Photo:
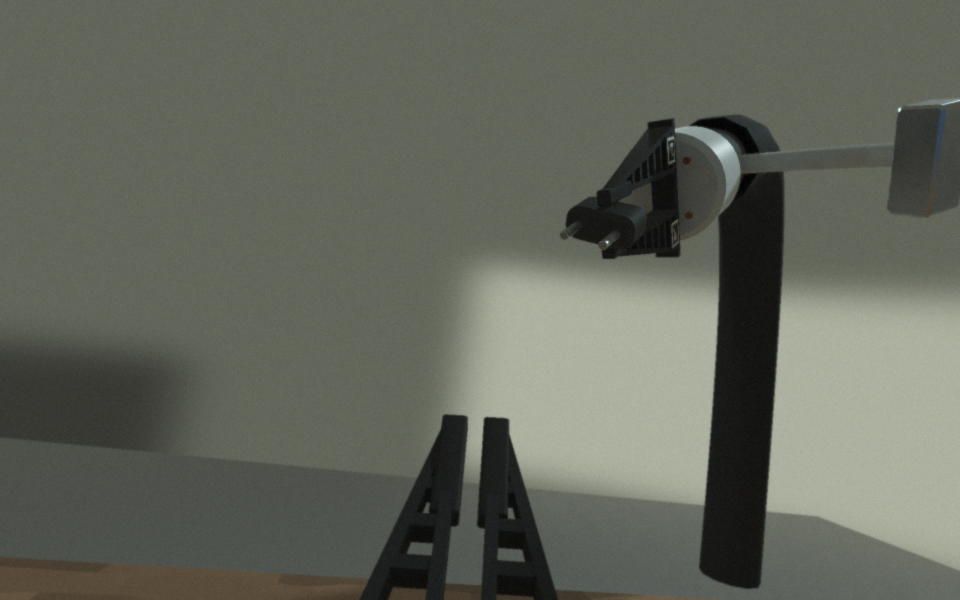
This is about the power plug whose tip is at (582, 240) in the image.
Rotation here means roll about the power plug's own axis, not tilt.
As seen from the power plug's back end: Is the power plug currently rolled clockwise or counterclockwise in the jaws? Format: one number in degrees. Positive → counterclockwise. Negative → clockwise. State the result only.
16
